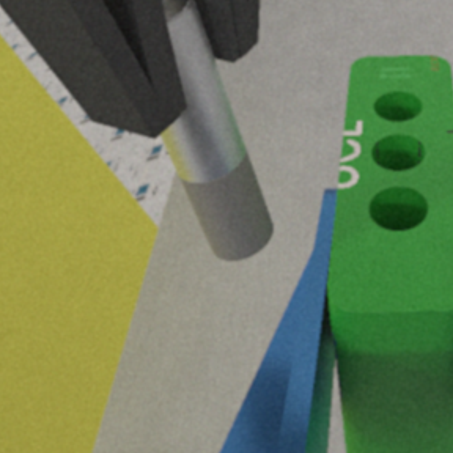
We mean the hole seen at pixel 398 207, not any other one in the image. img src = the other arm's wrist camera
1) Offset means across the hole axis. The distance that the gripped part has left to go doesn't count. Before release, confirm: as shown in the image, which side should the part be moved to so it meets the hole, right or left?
Right
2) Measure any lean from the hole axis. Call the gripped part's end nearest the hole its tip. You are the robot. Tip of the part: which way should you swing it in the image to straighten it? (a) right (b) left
b
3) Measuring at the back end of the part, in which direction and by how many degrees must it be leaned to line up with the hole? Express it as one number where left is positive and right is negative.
-7°
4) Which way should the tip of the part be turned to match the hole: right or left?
Left
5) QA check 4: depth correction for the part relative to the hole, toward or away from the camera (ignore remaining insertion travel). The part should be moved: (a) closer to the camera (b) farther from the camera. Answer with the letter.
b
